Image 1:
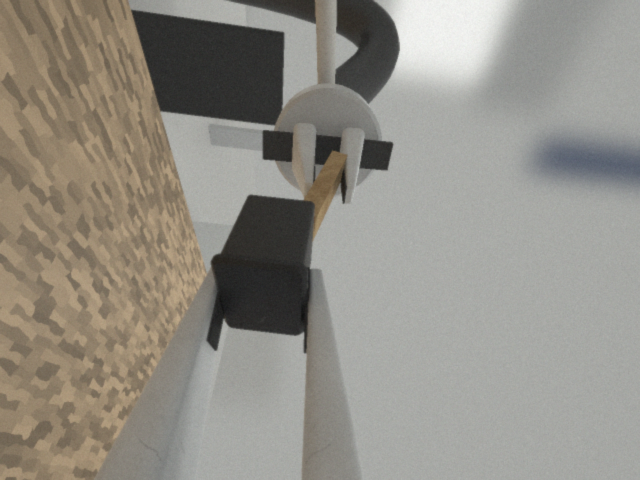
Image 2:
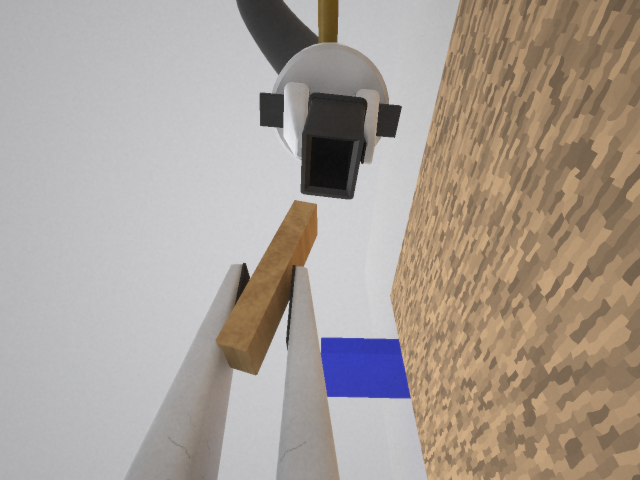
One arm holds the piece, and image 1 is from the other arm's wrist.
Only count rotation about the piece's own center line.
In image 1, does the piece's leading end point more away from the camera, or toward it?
toward
